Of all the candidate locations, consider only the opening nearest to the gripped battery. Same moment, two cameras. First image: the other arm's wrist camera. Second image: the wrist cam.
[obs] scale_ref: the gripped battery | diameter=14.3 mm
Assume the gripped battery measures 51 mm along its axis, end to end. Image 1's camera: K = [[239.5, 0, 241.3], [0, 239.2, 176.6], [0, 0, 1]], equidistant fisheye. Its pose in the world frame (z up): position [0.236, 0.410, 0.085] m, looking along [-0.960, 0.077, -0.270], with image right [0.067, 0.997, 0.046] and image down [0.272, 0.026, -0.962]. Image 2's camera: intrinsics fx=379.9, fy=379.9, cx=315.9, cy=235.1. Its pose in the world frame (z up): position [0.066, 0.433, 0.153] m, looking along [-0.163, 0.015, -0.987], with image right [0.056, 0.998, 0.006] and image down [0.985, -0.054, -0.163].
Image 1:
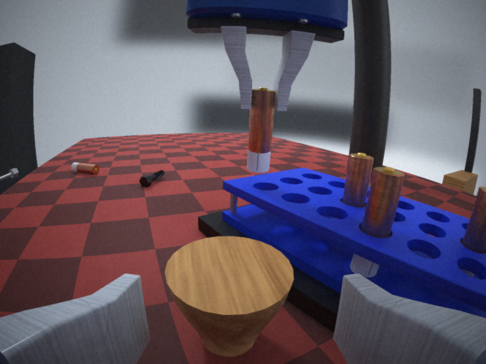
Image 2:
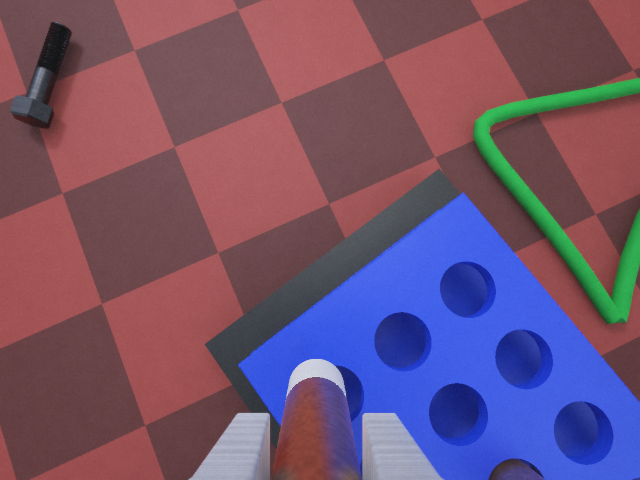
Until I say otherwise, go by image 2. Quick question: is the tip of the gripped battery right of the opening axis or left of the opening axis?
Left

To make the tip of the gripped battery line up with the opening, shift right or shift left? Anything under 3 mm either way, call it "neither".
Right

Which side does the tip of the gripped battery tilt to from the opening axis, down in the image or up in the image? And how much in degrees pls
Up, 9 degrees

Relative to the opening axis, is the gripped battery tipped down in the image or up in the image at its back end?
Down

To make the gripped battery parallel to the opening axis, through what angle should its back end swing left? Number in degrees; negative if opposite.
0

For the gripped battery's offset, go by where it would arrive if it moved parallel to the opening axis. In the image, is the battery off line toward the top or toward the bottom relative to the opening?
Toward the top
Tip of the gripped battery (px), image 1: [258, 168]
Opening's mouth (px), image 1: [265, 186]
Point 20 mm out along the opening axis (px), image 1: [268, 155]
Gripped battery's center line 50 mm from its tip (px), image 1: [263, 89]
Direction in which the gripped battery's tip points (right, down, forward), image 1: [-0.04, 0.90, 0.42]
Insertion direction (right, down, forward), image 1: [-0.05, 0.96, 0.27]
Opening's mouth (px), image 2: [334, 395]
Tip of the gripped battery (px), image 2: [316, 385]
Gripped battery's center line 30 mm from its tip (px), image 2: [316, 451]
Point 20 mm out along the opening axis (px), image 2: [339, 417]
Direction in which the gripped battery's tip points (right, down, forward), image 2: [0.00, 0.00, 1.00]
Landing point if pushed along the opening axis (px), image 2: [316, 377]
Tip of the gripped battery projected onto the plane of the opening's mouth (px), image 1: [257, 183]
